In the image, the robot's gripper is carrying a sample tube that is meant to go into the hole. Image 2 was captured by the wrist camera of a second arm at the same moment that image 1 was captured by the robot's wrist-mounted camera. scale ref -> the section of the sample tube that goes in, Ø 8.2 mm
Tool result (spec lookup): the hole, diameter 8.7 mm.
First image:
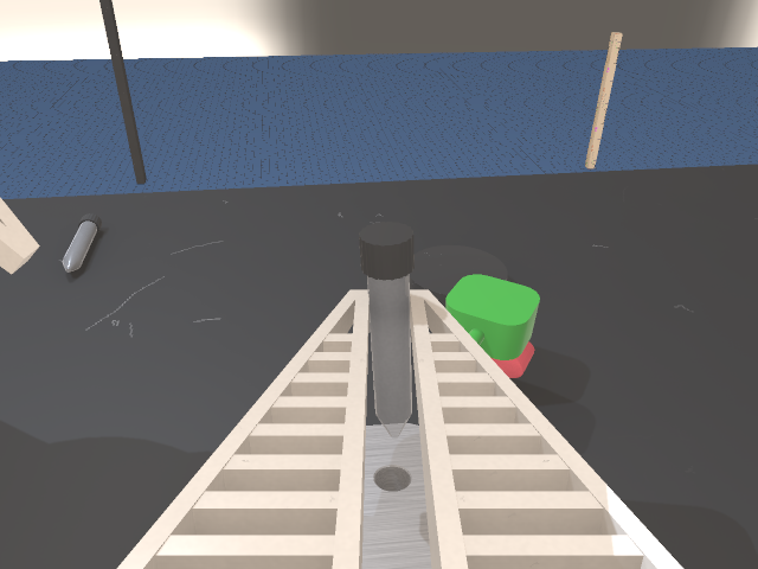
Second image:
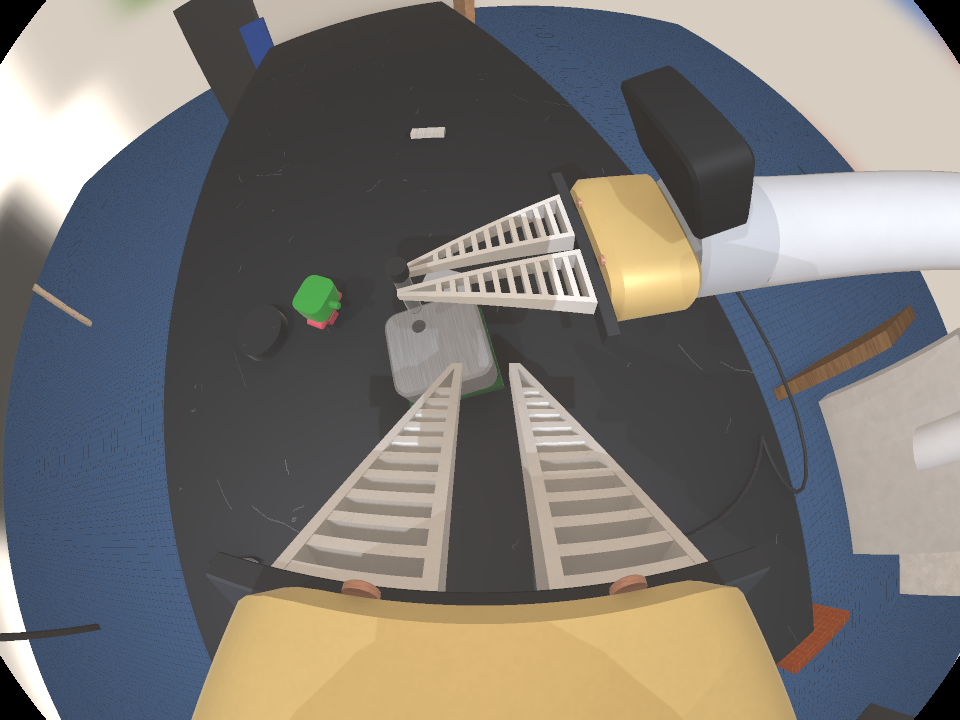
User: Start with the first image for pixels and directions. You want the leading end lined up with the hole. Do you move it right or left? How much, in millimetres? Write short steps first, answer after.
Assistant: Leading end at x=394, y=434, hole at x=392, y=477
Gap along the axis ≈ 16.4 mm
Pushed straight in, it lands at x=394, y=490
Its miss has a component of 1.6 px right
Scale that way ≈ 4.15 px/mm
Offset = 1.6 / 4.15 = 0.4 mm
Answer: Left, 0.4 mm
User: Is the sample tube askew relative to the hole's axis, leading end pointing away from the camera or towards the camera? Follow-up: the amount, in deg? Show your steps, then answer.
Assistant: Leading end at x=394, y=434
50 mm back along its center line: x=386, y=236
If it were straight, that would be at x=397, y=225
The difference has a component of 9.6 px towards the camera
At about 1.79 px/mm, that's 9.6 / 1.79 = 5.4 mm
Its tail end leans asin(5.4 / 50) = 6° that way, so its leading end points away from the camera
Answer: Away, 6 deg
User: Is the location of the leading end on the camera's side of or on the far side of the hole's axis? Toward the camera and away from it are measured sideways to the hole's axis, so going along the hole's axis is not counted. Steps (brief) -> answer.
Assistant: The first image: leading end at x=394, y=434, hole at x=392, y=477
The second image: leading end at x=417, y=312, hole at x=418, y=325
Let g be the gap along the axis, d the offset away from the first image's camera, and s the offset to the right in the first image
s ≈ 0.4 mm
In the first image it looks 9.3 mm out along the axis: 0.74 g + 0.67 d = 9.3
In the second image it looks 4.0 mm across the axis (right is positive): -0.86 d + 0.51 s = 4.0
Solving: g = 16.6 mm, d = -4.4 mm
Answer: Camera's side
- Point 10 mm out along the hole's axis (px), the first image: x=392, y=444
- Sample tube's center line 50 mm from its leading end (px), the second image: x=395, y=266
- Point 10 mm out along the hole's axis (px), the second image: x=413, y=319
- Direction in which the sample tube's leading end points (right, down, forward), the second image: [0.03, 0.29, 0.96]
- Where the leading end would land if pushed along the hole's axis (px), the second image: x=425, y=324
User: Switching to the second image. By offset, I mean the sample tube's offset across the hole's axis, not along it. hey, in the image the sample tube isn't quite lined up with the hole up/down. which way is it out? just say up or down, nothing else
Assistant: up
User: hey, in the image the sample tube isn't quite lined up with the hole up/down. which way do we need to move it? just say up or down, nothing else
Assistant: down
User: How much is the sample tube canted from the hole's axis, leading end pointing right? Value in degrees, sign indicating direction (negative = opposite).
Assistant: -6
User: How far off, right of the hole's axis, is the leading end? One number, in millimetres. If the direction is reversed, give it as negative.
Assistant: 4.3
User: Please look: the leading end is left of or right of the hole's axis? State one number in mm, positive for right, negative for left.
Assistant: 4.3
